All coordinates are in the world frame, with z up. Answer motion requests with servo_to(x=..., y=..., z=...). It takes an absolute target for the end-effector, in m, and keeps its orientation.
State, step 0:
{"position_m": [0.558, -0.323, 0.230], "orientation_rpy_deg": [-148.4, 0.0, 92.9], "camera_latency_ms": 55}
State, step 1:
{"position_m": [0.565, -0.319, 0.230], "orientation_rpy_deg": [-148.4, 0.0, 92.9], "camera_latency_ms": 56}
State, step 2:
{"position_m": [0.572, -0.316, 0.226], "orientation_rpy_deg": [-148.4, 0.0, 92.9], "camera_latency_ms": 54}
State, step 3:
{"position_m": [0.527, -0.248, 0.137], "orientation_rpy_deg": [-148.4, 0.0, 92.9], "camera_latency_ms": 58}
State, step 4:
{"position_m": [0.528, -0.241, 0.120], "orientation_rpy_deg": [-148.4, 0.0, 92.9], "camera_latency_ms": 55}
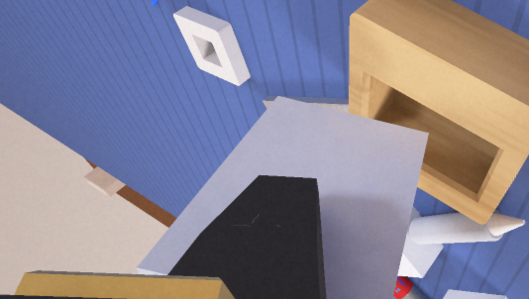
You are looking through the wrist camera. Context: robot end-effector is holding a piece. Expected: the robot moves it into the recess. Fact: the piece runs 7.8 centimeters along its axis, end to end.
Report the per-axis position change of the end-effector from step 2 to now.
[-0.044, 0.075, -0.106]
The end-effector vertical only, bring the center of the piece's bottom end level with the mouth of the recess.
servo_to(x=0.528, y=-0.241, z=0.096)
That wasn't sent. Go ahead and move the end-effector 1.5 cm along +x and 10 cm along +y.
servo_to(x=0.543, y=-0.141, z=0.120)
